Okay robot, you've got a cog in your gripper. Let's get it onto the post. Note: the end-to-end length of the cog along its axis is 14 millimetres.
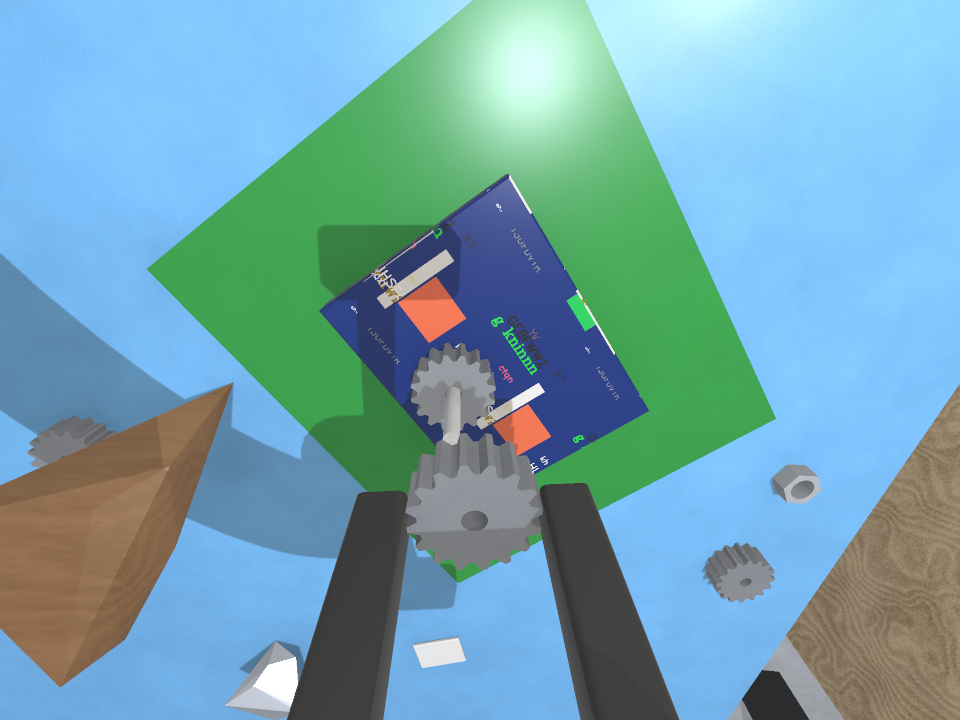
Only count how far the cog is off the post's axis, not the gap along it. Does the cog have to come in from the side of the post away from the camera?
No
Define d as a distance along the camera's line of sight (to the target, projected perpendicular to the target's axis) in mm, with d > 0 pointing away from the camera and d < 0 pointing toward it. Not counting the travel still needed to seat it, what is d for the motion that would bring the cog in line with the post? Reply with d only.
3
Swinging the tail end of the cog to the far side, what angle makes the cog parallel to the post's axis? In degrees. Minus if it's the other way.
-1
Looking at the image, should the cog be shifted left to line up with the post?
Yes
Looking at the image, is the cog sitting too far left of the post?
No
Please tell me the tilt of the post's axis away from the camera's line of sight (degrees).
34
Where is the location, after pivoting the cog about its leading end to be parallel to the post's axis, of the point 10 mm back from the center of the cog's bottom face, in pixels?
[474, 509]
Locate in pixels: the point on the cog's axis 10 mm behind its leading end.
[474, 509]
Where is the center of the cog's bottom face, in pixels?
[473, 484]
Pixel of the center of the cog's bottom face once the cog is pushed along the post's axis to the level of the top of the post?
[471, 431]
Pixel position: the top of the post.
[451, 439]
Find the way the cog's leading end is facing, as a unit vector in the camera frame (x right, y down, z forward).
[-0.04, -0.41, 0.91]
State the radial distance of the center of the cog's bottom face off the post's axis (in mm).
8
